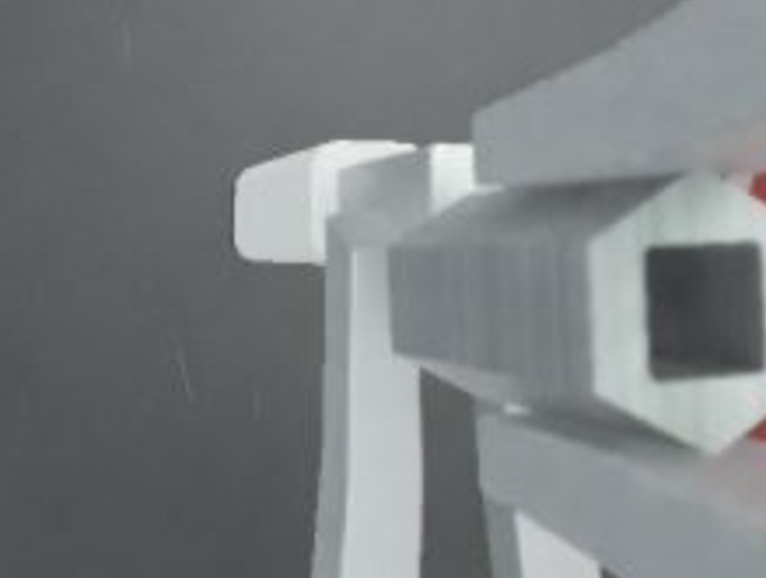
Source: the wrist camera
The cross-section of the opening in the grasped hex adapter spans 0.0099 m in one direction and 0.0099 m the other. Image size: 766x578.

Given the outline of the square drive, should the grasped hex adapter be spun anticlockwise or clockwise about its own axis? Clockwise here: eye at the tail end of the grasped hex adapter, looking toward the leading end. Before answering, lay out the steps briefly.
Across its leading end, its midline runs from (468, 198) to (477, 391)
Matched to the square drive, that would run from (474, 198) to (471, 391)
So it's rolled about 4° anticlockwise
Final answer: clockwise
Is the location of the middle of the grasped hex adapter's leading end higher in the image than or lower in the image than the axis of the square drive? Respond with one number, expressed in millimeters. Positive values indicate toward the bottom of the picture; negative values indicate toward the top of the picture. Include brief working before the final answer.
Leading end at (472, 294), square drive at (474, 190)
Gap along the axis ≈ 1.4 mm
Pushed straight on, it lands at (468, 294)
Its miss has a component of 103.3 px toward the bottom of the picture
Scale that way ≈ 9.59 px/mm
Offset = 103.3 / 9.59 = 10.8 mm
Final answer: 10.8
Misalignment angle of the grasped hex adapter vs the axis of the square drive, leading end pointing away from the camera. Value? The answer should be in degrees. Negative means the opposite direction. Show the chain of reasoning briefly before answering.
Leading end at (472, 294)
30 mm back along its center line: (600, 303)
If it were straight, that would be at (586, 305)
The difference has a component of 13.9 px further from the camera
At about 11.05 px/mm, that's 13.9 / 11.05 = 1.3 mm
Its tail end leans asin(1.3 / 30) = 2° that way, so its leading end points nearer to the camera
Final answer: -2
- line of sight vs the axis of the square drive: 19°
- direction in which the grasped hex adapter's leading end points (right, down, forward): [-0.32, 0.04, 0.95]
